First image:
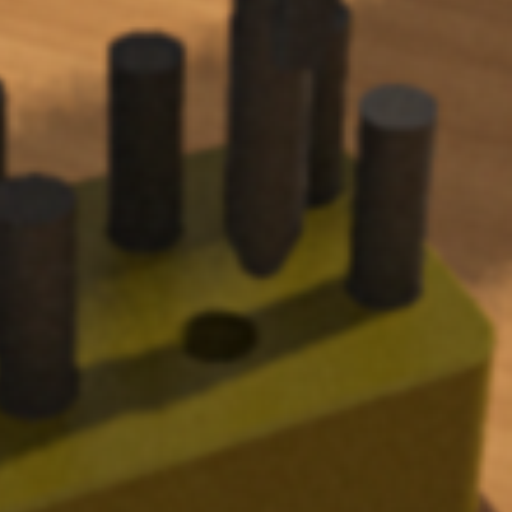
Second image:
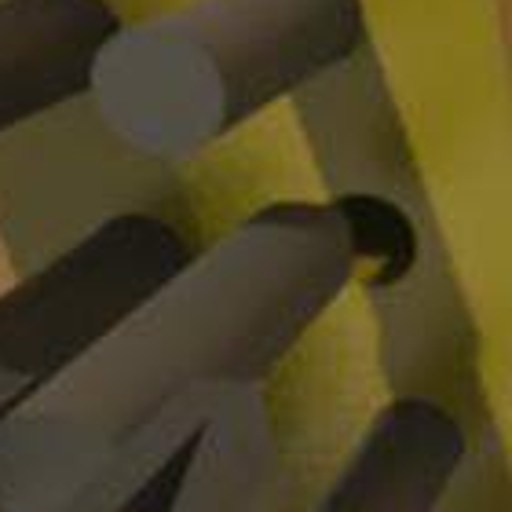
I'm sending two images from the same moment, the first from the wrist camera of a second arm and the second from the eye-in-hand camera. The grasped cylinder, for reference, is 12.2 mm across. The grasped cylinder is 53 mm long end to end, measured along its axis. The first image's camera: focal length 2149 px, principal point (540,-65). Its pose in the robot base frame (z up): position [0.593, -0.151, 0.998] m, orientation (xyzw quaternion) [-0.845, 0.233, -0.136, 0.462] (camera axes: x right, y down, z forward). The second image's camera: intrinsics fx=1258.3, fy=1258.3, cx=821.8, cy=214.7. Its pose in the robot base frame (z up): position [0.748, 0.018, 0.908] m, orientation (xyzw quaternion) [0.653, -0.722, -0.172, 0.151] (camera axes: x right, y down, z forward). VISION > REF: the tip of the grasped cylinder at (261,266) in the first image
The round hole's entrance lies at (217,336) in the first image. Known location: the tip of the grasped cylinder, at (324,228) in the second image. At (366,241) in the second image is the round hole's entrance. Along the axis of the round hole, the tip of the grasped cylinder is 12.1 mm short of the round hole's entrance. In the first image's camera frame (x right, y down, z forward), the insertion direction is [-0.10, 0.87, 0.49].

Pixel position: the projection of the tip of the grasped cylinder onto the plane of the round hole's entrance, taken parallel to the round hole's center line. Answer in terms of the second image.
(361,192)
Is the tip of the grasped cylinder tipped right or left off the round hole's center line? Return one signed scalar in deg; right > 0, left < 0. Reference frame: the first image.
0
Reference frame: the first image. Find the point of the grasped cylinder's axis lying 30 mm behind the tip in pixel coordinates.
(268,102)
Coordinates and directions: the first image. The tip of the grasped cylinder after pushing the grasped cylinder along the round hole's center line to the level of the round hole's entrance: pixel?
(258,328)
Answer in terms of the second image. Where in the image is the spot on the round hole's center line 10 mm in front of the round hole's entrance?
(336,273)
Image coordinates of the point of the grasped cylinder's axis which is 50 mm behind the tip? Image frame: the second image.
(75,465)
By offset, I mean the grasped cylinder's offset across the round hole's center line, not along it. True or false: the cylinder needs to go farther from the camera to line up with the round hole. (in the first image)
False
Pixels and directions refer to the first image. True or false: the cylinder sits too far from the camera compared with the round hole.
True
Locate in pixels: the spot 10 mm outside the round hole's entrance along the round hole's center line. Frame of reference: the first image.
(219,284)
